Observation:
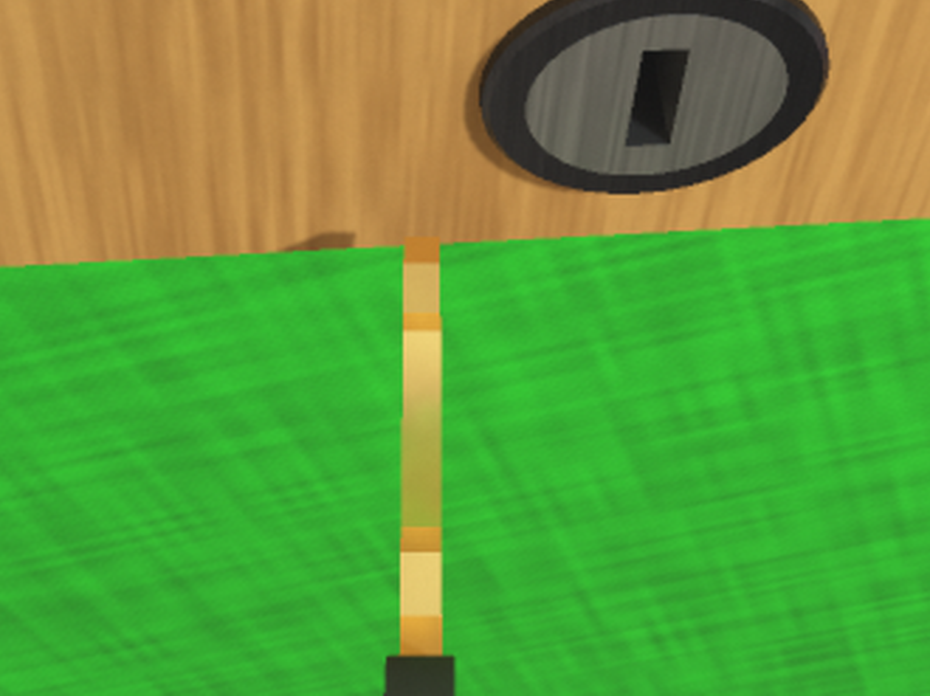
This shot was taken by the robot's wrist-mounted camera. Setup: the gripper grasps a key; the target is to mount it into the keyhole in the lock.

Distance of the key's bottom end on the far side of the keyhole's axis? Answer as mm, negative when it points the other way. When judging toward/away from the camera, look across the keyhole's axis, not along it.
6

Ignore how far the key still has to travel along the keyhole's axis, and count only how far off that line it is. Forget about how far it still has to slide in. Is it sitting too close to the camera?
No

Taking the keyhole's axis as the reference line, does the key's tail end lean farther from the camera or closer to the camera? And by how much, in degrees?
5 degrees closer

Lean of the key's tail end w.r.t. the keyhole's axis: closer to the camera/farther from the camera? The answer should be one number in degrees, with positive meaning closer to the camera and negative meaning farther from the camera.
5

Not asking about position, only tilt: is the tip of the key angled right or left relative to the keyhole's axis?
Right

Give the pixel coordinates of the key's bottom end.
(422, 249)

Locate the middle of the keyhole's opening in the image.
(656, 98)

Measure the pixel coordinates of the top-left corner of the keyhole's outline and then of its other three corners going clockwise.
(642, 50), (690, 47), (669, 143), (624, 145)

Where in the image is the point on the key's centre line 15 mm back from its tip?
(421, 498)

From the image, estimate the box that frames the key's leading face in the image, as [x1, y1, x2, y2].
[404, 236, 439, 262]

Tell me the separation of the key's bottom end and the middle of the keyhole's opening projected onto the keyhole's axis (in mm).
3

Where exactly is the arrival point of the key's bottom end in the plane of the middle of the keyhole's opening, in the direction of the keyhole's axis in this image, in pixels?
(417, 203)

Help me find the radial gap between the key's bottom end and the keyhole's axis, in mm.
15
